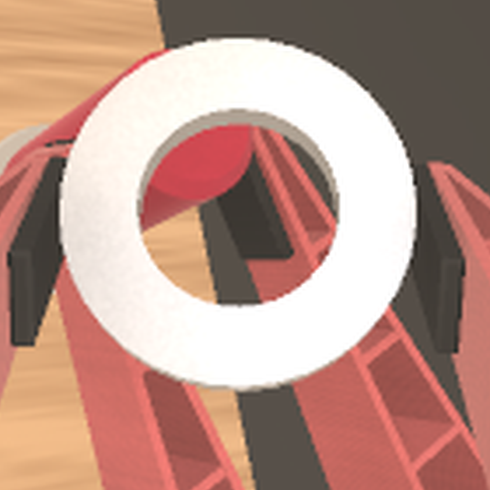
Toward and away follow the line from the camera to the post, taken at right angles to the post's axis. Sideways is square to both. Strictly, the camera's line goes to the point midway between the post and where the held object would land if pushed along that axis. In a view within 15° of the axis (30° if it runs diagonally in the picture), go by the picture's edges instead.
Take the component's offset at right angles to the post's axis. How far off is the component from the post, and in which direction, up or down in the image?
13.4 mm down
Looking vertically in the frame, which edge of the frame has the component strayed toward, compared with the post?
The bottom edge
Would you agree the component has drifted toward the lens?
Yes
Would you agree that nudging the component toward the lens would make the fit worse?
Yes
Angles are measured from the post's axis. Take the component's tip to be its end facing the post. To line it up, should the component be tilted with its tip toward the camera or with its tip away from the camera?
Tilt it 27° with its tip toward the camera.
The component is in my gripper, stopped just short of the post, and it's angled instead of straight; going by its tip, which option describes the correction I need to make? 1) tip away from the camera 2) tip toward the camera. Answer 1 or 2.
2
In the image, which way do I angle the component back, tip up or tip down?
Tip up
